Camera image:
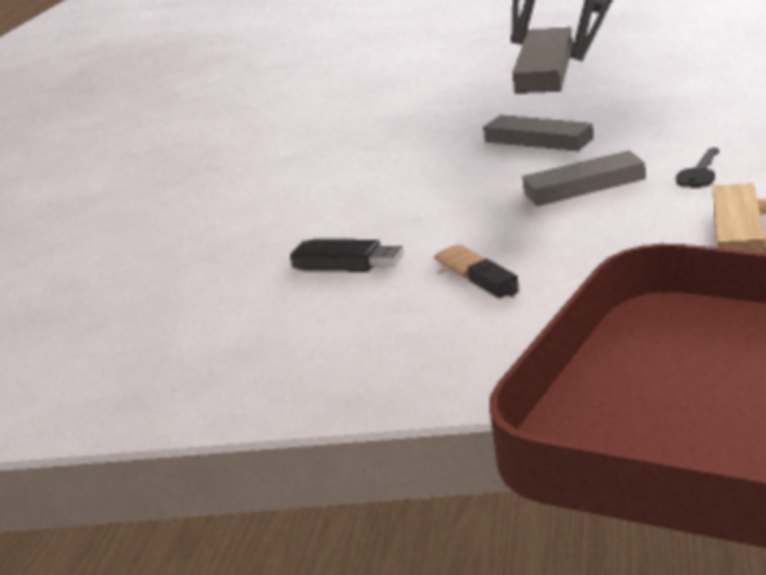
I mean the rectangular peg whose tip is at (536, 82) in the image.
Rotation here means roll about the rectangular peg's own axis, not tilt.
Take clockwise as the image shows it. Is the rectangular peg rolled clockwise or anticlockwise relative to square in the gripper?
anticlockwise
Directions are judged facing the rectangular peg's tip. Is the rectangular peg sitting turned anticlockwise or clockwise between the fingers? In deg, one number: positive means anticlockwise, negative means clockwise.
20
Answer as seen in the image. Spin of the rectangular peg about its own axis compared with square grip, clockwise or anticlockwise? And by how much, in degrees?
20° anticlockwise
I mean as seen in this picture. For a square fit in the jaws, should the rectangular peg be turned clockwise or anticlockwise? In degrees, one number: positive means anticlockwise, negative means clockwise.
-20
